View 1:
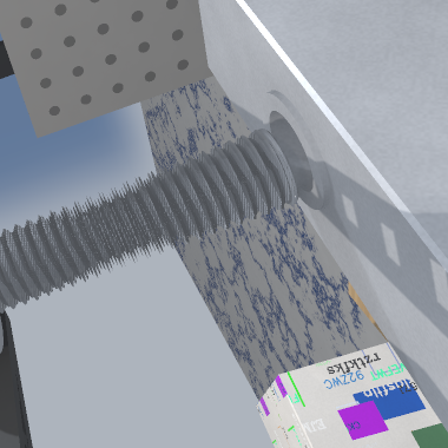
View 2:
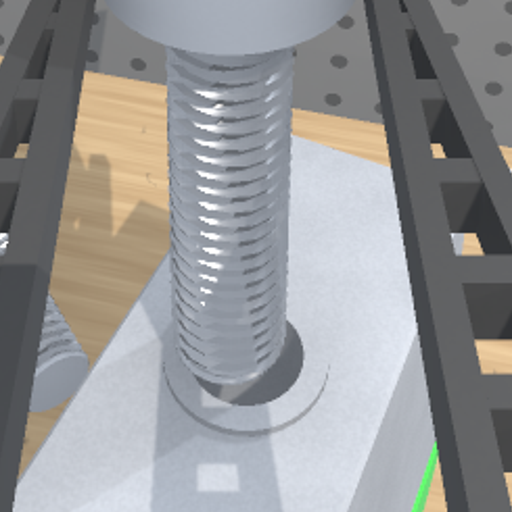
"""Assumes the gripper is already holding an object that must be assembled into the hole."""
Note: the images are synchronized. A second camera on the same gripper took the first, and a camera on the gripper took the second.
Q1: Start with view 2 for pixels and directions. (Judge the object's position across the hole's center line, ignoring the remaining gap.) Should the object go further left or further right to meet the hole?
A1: right
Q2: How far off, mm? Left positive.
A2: 3.1 mm
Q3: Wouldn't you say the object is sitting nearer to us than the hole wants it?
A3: No
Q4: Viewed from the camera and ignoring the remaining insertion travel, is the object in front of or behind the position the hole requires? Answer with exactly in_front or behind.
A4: behind
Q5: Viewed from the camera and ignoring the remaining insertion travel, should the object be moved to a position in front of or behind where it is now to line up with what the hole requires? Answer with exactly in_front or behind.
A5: in_front
